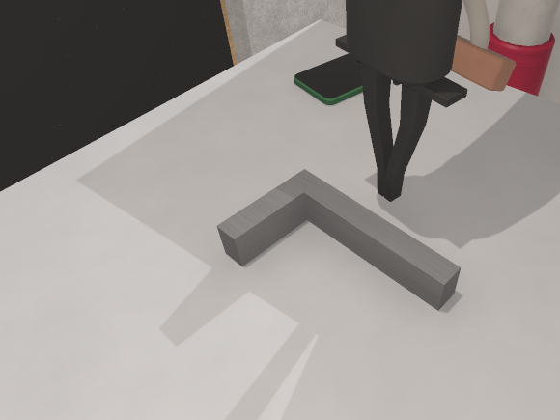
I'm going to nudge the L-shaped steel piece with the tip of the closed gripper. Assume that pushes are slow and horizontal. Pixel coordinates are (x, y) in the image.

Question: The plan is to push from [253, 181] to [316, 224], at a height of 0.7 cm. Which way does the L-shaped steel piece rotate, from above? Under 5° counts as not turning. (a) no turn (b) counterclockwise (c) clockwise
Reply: a

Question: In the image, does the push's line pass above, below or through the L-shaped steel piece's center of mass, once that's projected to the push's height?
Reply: Through it

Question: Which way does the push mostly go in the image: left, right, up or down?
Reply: right
